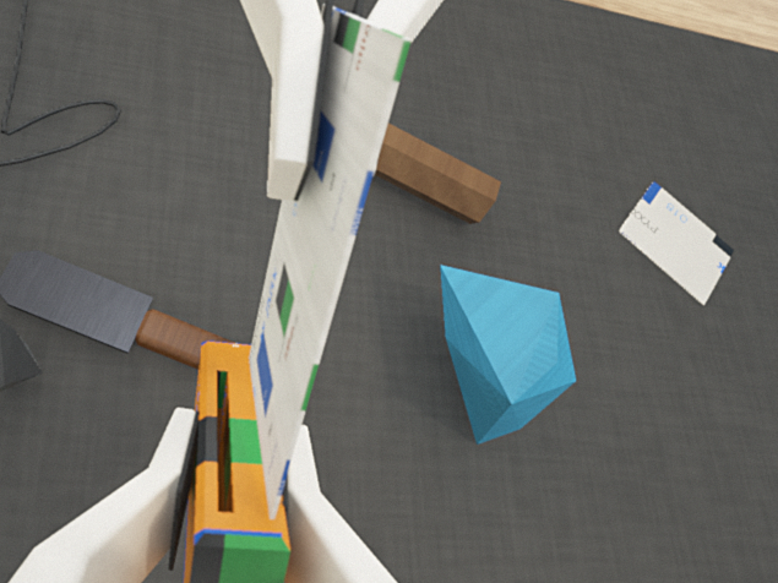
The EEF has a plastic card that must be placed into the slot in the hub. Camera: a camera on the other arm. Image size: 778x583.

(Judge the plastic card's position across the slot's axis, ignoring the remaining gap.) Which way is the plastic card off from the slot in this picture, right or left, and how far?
Right, 8.2 mm

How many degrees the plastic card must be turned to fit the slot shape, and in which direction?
2° clockwise

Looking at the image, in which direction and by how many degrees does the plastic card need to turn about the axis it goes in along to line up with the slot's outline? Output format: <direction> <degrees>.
clockwise 2

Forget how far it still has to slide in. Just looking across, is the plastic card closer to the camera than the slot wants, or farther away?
closer

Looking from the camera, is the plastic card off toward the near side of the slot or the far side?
Near side

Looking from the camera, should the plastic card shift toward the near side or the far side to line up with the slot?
Far side

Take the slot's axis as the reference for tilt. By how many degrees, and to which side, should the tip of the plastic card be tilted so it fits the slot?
3° to the right

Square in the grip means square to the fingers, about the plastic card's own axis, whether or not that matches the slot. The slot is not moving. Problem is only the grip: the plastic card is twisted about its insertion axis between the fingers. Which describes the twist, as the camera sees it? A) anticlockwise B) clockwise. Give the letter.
A

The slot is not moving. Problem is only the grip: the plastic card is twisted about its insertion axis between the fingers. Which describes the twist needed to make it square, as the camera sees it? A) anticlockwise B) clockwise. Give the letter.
B

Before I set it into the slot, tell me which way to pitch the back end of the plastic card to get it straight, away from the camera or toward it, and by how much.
Away from the camera by 6°

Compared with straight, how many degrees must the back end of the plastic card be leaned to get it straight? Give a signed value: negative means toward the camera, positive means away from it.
+6°

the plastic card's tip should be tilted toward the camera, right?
yes
